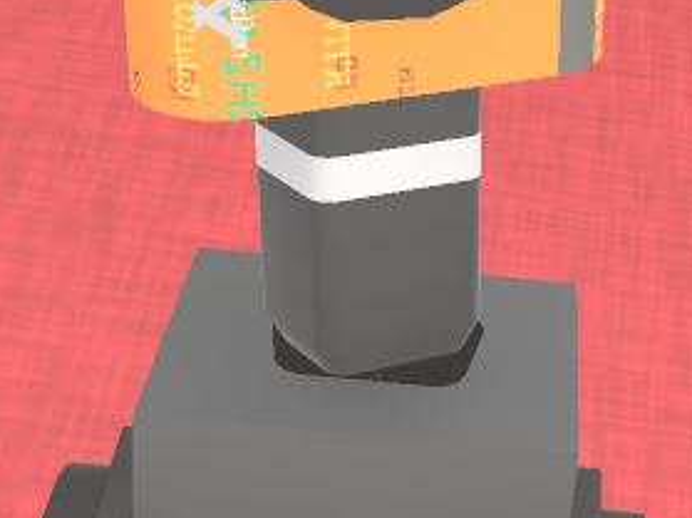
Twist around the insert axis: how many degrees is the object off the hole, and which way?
27°, counterclockwise
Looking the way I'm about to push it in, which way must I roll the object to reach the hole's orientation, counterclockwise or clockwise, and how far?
Clockwise, 27°.
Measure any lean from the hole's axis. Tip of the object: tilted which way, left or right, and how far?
5° to the right
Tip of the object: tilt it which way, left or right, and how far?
5° to the left
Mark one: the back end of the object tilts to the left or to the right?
left
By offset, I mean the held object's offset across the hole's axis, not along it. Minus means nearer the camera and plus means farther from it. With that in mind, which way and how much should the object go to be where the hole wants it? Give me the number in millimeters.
+4 mm
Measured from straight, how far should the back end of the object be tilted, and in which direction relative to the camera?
3°, toward the camera
